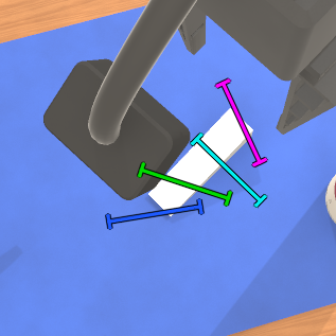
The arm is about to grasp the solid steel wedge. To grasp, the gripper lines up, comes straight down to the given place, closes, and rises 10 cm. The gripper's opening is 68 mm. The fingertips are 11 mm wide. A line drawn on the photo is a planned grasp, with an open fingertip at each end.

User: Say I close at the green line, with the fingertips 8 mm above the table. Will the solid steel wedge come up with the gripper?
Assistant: No
